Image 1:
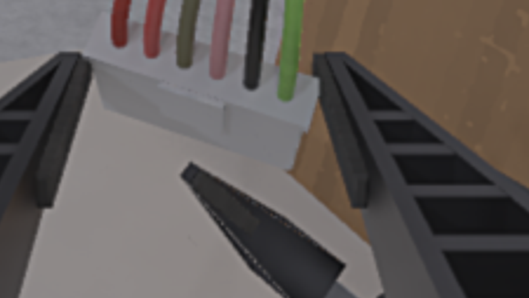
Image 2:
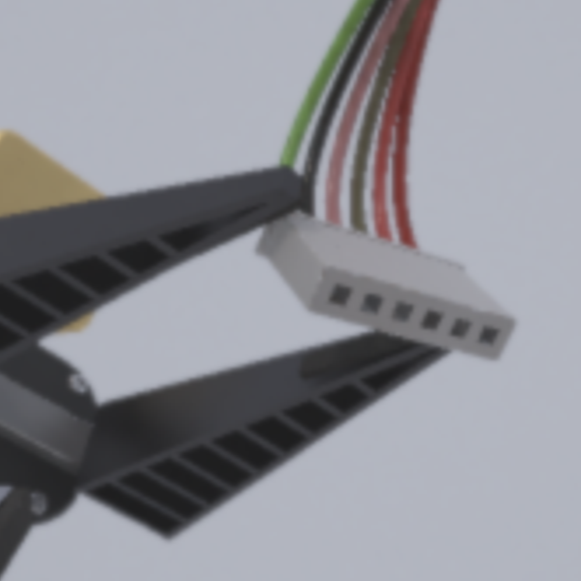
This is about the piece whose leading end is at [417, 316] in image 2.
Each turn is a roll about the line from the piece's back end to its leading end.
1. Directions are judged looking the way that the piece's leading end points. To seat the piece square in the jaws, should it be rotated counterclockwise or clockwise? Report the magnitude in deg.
Counterclockwise, 19°

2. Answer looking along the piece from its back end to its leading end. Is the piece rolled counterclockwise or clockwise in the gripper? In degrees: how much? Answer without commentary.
Clockwise, 19°

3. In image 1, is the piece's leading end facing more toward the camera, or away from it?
Away
